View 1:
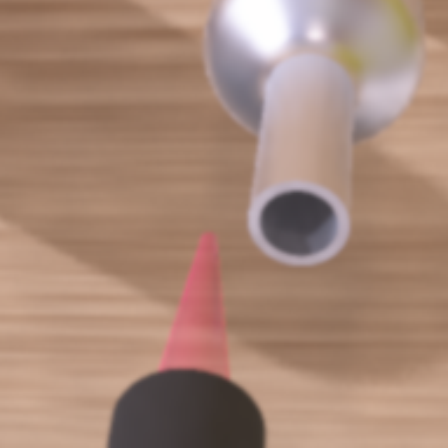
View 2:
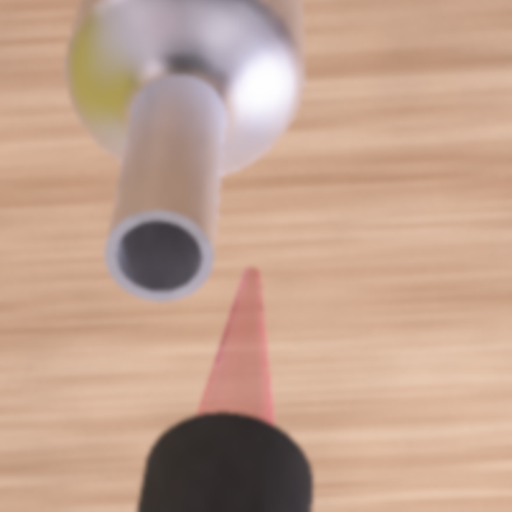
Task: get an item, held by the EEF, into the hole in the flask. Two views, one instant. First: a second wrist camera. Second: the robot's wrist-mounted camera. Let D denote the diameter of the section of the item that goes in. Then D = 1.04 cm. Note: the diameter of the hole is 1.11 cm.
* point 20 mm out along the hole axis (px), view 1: (290, 320)
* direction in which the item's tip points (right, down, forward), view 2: [0.07, -0.38, 0.92]
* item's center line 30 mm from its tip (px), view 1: (191, 396)
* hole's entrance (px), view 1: (298, 223)
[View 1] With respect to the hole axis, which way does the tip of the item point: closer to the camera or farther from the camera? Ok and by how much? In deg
0°
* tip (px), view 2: (251, 273)
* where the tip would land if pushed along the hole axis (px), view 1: (212, 221)
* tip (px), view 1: (209, 238)
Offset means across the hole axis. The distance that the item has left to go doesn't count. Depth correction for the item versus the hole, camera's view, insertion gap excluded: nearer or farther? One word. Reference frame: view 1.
nearer
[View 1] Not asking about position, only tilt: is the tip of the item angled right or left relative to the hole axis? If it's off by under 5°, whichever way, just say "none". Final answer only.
none
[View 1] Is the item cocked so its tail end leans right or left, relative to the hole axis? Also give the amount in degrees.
right, 2°
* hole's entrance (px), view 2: (159, 256)
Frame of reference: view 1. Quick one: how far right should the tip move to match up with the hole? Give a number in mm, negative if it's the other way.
12
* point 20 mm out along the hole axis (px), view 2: (144, 359)
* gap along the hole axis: 4 mm
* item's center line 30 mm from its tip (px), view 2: (232, 443)
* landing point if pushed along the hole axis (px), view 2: (252, 254)
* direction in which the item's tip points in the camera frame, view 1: [0.07, -0.38, 0.92]
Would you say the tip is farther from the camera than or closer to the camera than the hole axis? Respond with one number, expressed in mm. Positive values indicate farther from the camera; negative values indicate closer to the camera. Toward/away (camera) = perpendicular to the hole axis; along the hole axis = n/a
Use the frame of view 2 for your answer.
-2
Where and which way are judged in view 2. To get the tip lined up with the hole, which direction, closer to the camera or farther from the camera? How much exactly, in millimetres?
farther, 2 mm
